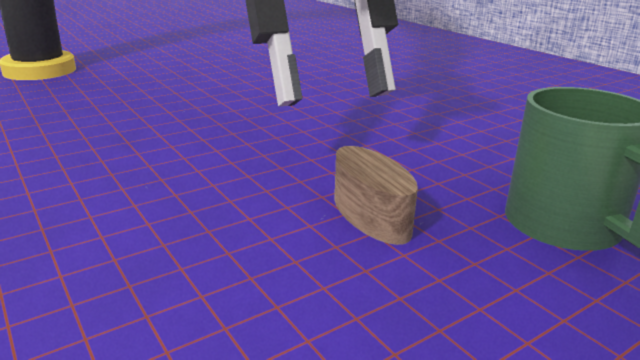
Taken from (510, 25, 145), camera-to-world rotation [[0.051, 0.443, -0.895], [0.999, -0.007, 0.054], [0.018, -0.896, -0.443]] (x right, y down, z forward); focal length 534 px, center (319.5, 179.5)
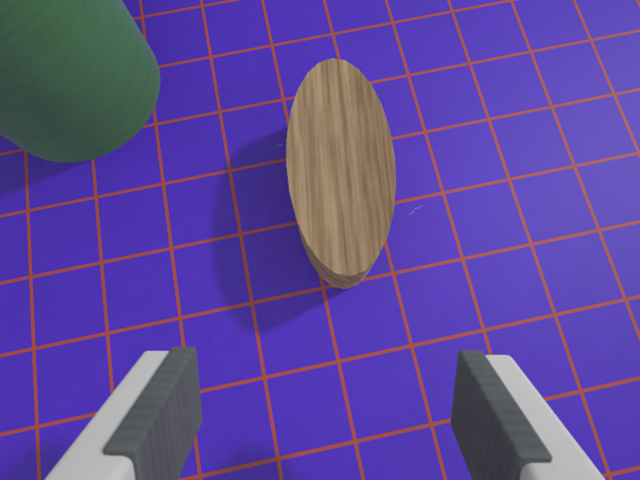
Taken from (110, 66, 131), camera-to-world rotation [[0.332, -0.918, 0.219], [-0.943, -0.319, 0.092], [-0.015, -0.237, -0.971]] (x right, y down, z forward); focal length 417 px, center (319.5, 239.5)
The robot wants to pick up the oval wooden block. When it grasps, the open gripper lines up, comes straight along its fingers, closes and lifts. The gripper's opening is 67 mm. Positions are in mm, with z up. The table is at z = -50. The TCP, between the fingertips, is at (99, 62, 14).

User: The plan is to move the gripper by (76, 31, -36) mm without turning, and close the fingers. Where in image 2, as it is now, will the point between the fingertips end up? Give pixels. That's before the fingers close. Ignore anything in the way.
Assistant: (314, 158)

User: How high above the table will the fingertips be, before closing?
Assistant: 29 mm

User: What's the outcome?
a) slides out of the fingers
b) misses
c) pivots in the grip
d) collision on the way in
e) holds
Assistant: e

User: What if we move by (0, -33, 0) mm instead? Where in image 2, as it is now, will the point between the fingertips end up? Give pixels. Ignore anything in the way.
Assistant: (447, 431)

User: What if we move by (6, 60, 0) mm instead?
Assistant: (132, 289)
